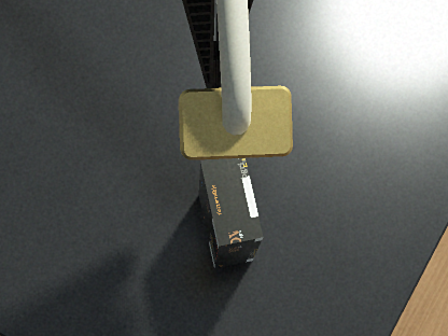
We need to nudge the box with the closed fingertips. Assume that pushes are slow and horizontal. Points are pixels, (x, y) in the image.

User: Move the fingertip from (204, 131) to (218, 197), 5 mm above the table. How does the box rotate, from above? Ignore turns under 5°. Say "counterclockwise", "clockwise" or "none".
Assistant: none
